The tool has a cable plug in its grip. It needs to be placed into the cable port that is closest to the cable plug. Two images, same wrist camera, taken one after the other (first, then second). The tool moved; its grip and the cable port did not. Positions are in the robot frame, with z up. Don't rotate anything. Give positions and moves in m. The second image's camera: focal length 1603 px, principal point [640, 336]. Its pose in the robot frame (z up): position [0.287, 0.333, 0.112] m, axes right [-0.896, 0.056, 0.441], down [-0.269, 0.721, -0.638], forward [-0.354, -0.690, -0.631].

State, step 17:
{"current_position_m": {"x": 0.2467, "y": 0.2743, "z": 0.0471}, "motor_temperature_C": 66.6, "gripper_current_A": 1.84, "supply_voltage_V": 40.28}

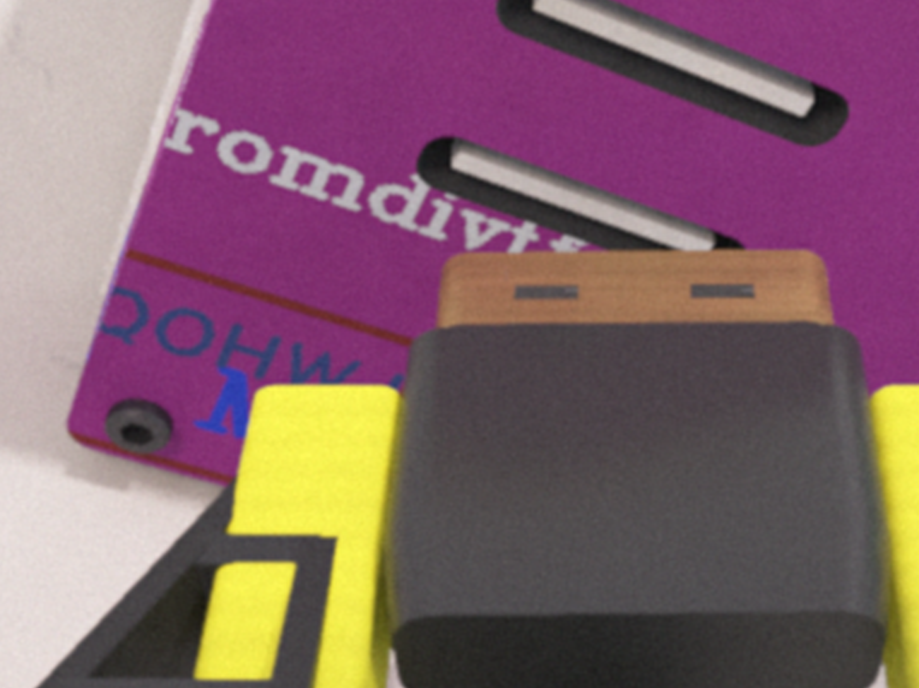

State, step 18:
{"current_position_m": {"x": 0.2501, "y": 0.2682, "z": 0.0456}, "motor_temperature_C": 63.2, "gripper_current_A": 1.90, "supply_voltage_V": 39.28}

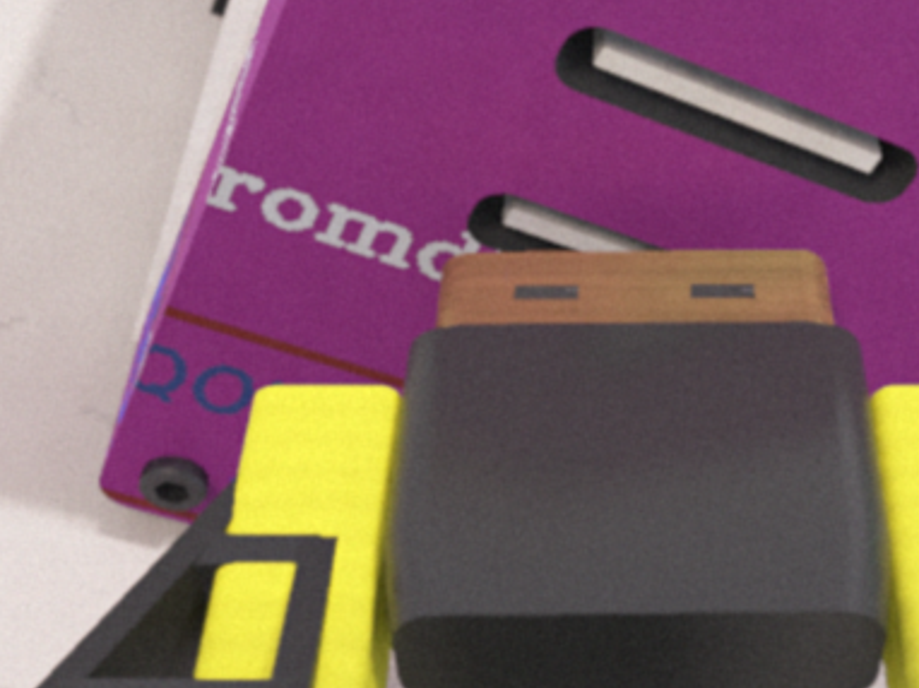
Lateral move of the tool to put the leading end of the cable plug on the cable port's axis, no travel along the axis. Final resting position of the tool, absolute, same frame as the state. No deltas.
{"x": 0.2479, "y": 0.2683, "z": 0.0424}
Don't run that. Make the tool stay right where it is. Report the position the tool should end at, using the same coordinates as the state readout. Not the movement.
{"x": 0.2501, "y": 0.2682, "z": 0.0456}
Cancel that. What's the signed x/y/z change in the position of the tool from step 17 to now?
{"x": 0.0034, "y": -0.0061, "z": -0.0015}
